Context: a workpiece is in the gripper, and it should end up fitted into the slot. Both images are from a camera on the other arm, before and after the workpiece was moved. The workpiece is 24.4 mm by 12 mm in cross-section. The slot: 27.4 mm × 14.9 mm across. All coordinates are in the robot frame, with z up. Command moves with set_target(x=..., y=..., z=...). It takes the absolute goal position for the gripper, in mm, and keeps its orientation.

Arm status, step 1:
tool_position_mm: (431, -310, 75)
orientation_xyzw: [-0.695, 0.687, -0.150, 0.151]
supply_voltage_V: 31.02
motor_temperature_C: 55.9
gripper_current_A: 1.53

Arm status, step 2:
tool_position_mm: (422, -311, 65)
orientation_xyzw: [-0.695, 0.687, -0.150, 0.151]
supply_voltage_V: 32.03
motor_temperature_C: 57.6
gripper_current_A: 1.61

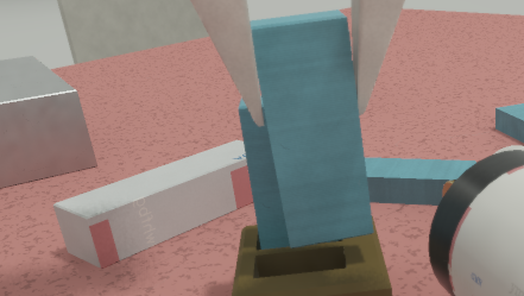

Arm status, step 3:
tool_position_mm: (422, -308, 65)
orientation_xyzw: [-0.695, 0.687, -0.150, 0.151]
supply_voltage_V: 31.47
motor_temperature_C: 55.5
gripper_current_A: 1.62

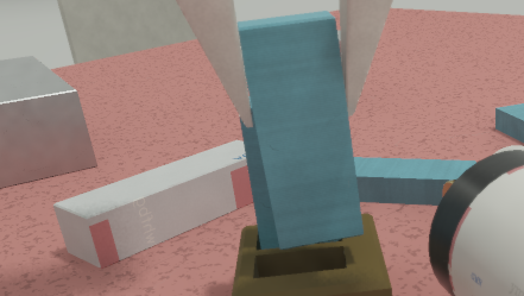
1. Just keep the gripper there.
set_target(x=422, y=-308, z=65)
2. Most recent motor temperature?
55.5 C
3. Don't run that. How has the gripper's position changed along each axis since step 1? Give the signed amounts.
(-9, 2, -10)
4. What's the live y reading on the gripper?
-308 mm
